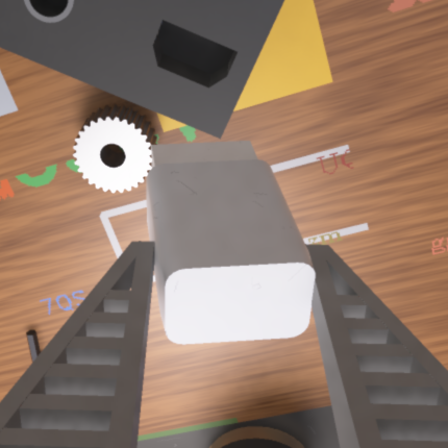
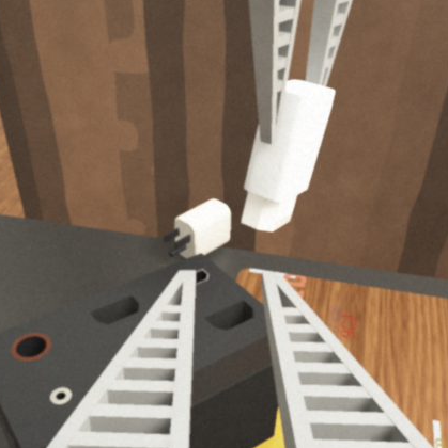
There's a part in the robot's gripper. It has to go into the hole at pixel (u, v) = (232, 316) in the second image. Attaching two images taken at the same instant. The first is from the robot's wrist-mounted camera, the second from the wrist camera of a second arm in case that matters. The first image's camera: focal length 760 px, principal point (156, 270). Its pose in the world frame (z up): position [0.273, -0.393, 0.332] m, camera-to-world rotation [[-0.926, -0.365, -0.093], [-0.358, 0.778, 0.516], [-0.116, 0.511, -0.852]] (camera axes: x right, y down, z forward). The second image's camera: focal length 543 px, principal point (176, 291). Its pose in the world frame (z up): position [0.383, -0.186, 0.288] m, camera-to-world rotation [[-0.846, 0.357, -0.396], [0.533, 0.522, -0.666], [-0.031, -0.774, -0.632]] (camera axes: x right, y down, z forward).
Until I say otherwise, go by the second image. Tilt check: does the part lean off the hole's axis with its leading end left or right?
left

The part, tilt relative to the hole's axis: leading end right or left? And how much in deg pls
9° left

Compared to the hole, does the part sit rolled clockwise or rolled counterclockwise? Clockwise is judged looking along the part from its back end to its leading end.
counterclockwise

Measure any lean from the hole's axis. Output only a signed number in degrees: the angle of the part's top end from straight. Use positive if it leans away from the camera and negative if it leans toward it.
8

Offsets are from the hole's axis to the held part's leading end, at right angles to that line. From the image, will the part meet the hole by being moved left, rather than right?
Yes

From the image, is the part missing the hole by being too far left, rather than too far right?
No
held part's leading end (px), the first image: (199, 166)
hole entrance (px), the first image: (191, 56)
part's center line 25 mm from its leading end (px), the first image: (216, 224)
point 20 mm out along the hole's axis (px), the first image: (185, 77)
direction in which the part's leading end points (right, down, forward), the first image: [-0.08, -0.57, 0.81]
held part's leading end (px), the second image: (267, 220)
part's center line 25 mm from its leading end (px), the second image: (283, 161)
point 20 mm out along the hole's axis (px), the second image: (233, 282)
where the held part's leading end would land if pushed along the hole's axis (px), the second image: (259, 317)
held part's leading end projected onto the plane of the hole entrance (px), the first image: (212, 94)

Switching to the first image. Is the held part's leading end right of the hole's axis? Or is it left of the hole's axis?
right
